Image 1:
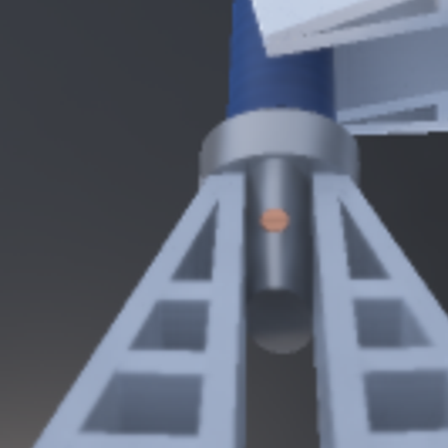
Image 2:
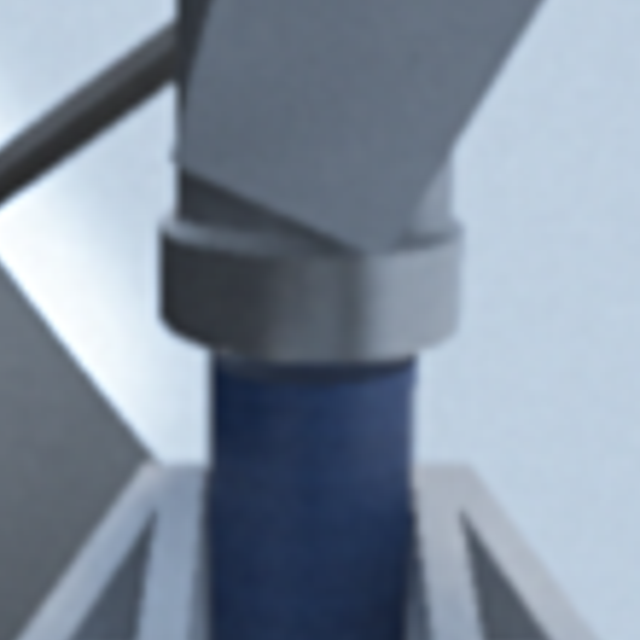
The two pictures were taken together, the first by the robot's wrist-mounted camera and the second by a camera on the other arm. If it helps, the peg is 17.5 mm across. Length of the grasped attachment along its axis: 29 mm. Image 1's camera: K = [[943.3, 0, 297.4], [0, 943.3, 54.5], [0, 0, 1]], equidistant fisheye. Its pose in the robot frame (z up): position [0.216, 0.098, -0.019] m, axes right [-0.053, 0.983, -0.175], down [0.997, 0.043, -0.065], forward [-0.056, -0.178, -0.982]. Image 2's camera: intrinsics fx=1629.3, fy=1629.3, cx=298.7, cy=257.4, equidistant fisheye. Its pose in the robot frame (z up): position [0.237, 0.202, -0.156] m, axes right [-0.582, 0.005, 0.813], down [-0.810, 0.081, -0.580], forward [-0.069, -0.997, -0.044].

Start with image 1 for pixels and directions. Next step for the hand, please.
It's lined up and straight, so guide it straight on.
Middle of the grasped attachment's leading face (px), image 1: (280, 155)
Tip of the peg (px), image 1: (281, 140)
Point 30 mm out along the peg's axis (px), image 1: (281, 313)
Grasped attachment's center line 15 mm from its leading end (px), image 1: (279, 238)
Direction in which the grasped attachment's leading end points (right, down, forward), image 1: [-0.01, -0.76, 0.65]
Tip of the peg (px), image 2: (311, 352)
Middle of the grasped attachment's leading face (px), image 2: (309, 320)
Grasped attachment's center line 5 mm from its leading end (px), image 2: (310, 261)
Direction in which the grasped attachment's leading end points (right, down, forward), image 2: [-0.02, 0.97, 0.23]
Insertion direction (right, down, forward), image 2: [-0.01, 0.97, 0.24]
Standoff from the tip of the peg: 2.7 mm
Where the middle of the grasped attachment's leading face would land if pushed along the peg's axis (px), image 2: (309, 351)
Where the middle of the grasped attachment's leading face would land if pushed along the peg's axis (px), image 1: (280, 141)
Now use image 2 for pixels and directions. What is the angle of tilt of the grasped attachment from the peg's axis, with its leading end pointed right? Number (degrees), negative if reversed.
-0.3
